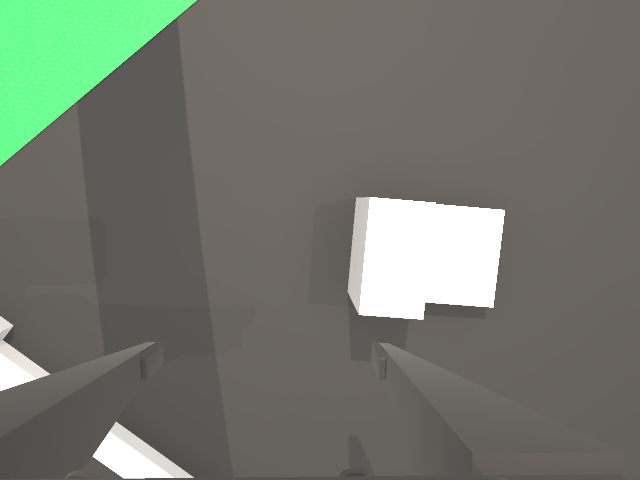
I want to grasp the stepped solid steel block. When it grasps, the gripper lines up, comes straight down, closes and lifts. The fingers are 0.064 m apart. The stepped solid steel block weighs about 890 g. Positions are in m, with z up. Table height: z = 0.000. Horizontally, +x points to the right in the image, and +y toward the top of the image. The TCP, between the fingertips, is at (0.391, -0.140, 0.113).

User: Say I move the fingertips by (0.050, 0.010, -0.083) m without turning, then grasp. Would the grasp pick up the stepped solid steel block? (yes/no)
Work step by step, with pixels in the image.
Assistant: Open fingertips: (318, 273) and (446, 274)
Their height above the table: 0.029 m
Way in: clear.
The fingers overlap it by 0.022 m from their tips.
Width at the pads: 0.029 m
Once gripped, the pads press on it head-on.
Weight: about 890 g
Center of mass: (406, 253), 0.016 m horizontally from the middle of where it's gripped
The pads can hold that.
Answer: yes
